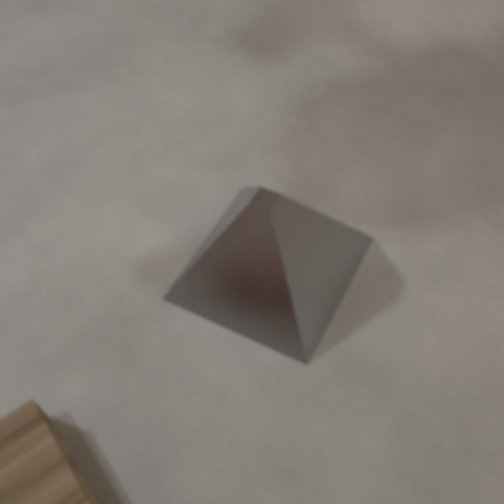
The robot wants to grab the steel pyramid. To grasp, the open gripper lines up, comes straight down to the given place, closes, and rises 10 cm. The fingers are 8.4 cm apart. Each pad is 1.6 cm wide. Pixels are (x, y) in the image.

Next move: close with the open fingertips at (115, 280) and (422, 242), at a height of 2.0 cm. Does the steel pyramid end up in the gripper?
No.
